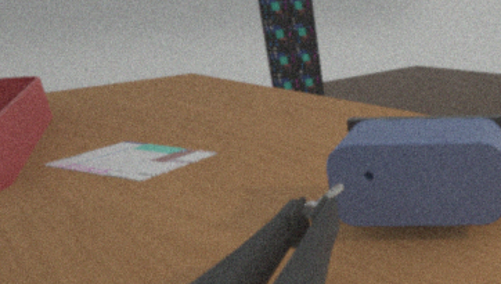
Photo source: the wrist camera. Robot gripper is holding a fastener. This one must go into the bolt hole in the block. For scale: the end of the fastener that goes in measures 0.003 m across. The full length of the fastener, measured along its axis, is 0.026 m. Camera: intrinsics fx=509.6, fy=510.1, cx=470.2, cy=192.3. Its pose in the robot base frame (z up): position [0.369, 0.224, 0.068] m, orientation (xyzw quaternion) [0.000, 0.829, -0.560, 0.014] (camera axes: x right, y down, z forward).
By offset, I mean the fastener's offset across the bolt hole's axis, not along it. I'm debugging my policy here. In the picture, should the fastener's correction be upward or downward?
Upward
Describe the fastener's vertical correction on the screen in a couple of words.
Move it up
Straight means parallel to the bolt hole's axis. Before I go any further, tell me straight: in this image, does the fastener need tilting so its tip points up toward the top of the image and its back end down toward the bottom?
Yes
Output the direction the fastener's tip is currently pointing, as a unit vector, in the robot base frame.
[-0.12, -0.99, -0.06]
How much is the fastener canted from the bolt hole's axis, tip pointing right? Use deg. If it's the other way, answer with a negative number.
7
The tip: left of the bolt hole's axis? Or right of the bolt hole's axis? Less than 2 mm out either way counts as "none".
Left
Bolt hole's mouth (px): (368, 176)
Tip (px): (340, 186)
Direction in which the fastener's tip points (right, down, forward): [0.13, -0.32, 0.94]
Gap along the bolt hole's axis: 7.0 mm
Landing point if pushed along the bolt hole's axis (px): (344, 180)
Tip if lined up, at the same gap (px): (364, 182)
